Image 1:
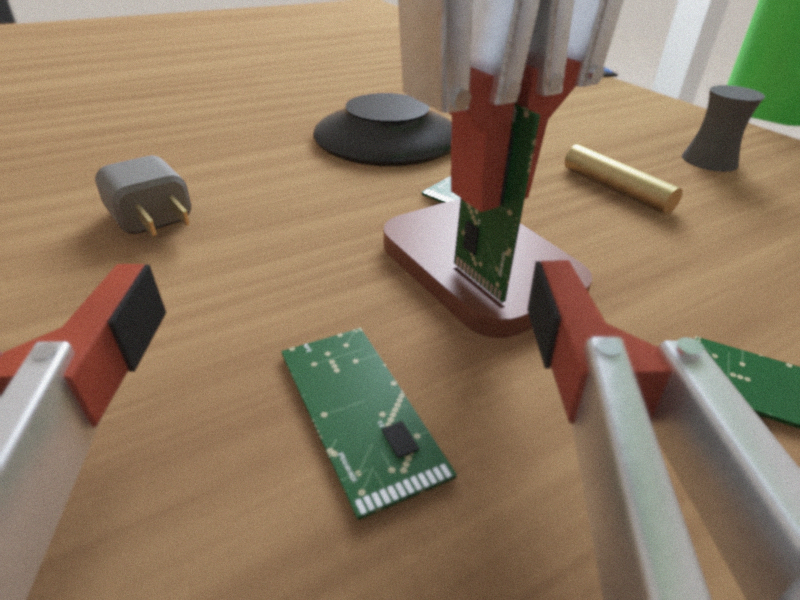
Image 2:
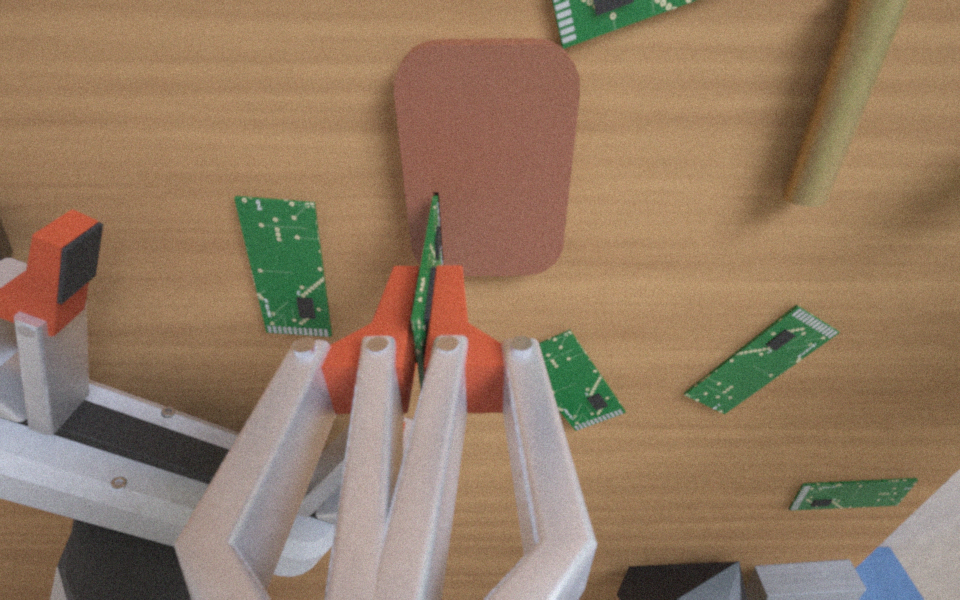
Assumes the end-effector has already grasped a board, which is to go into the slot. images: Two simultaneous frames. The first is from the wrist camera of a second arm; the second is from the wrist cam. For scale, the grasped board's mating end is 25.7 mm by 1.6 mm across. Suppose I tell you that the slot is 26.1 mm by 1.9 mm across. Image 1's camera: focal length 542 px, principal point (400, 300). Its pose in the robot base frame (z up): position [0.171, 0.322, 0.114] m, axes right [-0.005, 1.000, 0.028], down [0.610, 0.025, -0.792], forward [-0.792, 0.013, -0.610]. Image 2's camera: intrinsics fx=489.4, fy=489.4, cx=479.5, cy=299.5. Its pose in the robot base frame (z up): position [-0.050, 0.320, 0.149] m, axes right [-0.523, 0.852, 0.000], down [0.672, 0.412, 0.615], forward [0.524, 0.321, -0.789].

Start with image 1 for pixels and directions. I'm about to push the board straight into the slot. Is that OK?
Yes. It's lined up and straight, so guide it straight in.
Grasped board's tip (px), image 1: (478, 282)
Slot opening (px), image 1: (477, 286)
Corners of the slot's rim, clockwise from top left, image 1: (452, 268), (456, 266), (505, 306), (501, 308)
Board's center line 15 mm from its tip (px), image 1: (483, 243)
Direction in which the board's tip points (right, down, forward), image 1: [-0.03, 0.79, 0.61]
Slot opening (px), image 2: (438, 229)
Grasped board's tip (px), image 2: (437, 232)
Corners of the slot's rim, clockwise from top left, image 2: (432, 192), (438, 192), (443, 262), (438, 262)
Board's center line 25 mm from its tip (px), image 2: (431, 276)
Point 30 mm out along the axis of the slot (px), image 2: (431, 282)
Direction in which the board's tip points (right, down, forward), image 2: [0.00, -0.61, 0.79]
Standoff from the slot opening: 2 mm
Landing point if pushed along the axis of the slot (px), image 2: (438, 229)
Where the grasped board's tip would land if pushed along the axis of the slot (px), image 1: (477, 286)
